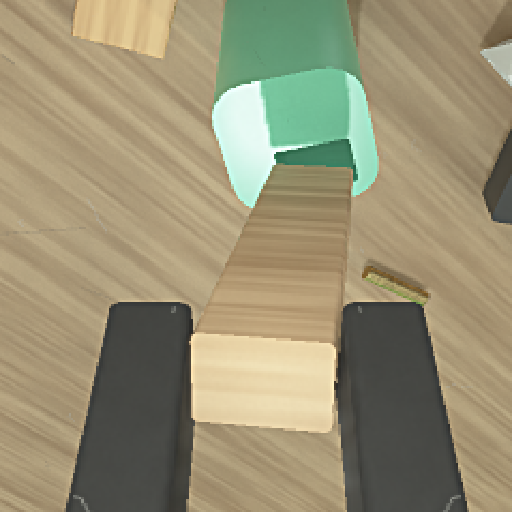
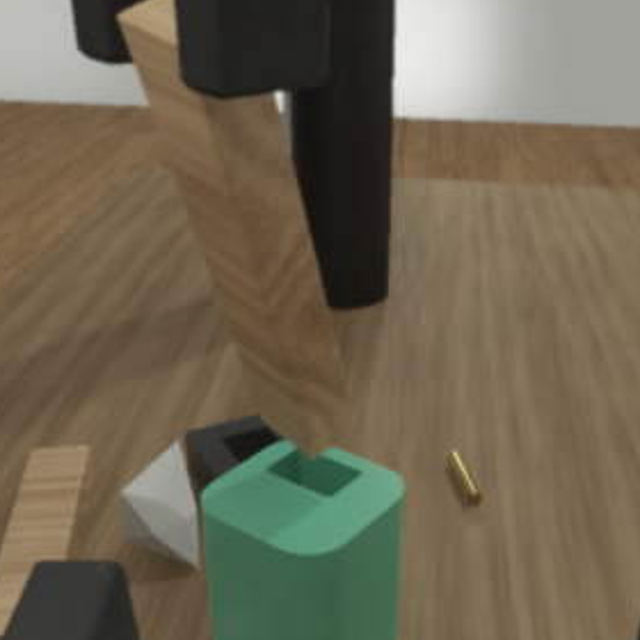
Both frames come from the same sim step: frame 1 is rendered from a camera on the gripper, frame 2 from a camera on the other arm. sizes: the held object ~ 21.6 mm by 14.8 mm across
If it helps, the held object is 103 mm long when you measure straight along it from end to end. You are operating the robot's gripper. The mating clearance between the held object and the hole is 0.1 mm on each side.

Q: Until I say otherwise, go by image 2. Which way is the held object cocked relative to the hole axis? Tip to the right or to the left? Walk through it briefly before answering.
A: Tip at [308, 421]
50 mm back along its center line: [260, 264]
If it were straight, that would be at [304, 226]
The difference has a component of 43.3 px to the left
At about 4.66 px/mm, that's 43.3 / 4.66 = 9.3 mm
Its tail end leans asin(9.3 / 50) = 11° that way, so its tip points to the right
Answer: right

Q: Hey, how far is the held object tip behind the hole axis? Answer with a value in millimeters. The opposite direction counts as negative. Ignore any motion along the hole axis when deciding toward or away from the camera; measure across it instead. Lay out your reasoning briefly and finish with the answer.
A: Image 2: tip at [308, 421], hole at [314, 471]
Image 1: tip at [311, 192], hole at [316, 167]
Let g be the gap along the axis, d the offset away from image 2's camera, and s the offset to the right in image 2
s ≈ -1.3 mm
In image 2 it looks 12.4 mm out along the axis: 0.84 g + 0.55 d = 12.4
In image 1 it looks -1.9 mm across the axis (right is positive): 0.72 d - 0.69 s = -1.9
Solving: g = 17.3 mm, d = -3.9 mm
Answer: -3.9

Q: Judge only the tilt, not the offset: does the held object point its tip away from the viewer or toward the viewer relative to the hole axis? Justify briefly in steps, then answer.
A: If it were straight, the held object would be seen about 60° from end-on
It's seen about 43° from end-on
Its tail end leans 60 - 43 = 17° toward the viewer, so its tip points away from the viewer
Answer: away

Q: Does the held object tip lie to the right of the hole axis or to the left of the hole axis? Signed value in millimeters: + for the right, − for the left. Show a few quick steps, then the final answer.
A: Tip at [308, 421], hole at [314, 471]
Gap along the axis ≈ 17.3 mm
Pushed straight in, it lands at [309, 479]
Its miss has a component of 4.9 px to the left
Scale that way ≈ 3.85 px/mm
Offset = 4.9 / 3.85 = 1.3 mm
Answer: -1.3

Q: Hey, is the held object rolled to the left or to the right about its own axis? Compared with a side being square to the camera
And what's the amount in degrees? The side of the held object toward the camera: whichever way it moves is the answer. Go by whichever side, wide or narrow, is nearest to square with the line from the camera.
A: 27° right

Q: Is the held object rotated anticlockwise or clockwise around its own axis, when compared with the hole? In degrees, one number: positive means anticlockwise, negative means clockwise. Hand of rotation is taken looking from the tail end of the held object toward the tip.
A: -13

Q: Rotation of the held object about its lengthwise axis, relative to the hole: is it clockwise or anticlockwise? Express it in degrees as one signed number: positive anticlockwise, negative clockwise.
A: -13

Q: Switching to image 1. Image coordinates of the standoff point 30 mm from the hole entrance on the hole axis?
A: [322, 231]

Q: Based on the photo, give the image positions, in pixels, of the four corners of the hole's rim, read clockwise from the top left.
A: [273, 153], [349, 137], [358, 180], [284, 195]

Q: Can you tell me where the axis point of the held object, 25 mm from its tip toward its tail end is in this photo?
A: [304, 221]

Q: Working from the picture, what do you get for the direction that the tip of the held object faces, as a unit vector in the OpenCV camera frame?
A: [0.12, -0.27, 0.95]

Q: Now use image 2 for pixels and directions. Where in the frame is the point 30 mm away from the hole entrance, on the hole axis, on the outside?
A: [312, 369]

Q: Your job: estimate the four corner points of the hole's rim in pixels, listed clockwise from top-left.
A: [263, 470], [299, 446], [364, 472], [329, 498]

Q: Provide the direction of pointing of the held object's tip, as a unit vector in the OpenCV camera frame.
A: [0.13, 0.65, 0.75]

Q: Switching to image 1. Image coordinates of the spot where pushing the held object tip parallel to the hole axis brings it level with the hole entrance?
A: [309, 157]
